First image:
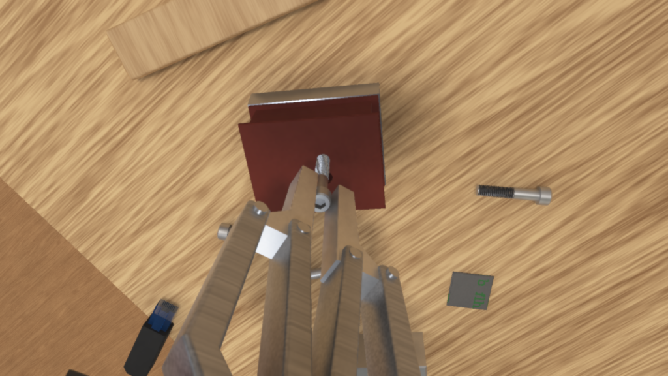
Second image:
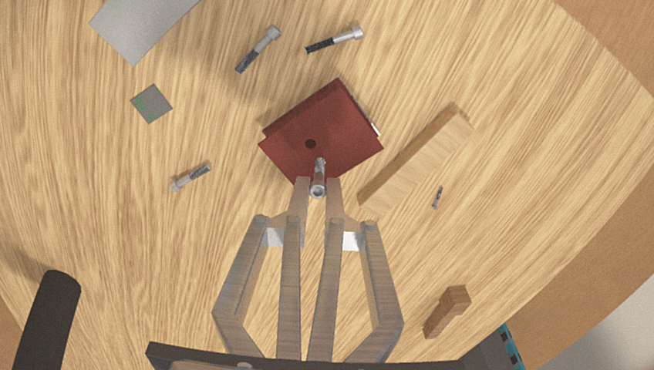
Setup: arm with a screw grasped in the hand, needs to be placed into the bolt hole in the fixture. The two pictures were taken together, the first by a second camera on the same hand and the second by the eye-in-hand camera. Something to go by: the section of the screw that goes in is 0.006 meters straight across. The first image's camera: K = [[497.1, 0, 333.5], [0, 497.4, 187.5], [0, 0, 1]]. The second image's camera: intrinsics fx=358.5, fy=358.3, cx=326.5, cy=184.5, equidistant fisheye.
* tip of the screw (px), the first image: [323, 159]
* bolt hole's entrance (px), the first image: [325, 177]
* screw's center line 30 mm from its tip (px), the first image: [320, 196]
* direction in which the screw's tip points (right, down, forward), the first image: [0.02, -0.53, 0.85]
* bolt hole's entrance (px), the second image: [310, 144]
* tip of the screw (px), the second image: [320, 161]
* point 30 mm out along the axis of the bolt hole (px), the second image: [309, 167]
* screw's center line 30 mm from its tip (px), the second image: [318, 187]
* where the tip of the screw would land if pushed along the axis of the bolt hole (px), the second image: [320, 158]
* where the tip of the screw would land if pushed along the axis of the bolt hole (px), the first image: [324, 155]
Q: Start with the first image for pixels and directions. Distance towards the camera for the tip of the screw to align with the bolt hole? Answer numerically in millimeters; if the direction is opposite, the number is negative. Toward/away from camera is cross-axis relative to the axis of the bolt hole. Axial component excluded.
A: -11.4
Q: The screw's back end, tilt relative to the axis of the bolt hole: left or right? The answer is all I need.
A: right
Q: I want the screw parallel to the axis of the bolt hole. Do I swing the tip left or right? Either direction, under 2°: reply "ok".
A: right
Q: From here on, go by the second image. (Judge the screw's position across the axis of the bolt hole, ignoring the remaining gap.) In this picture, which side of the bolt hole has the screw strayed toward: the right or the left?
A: It has strayed toward the right.
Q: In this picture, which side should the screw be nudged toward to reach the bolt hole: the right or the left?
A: It should be nudged toward the left.
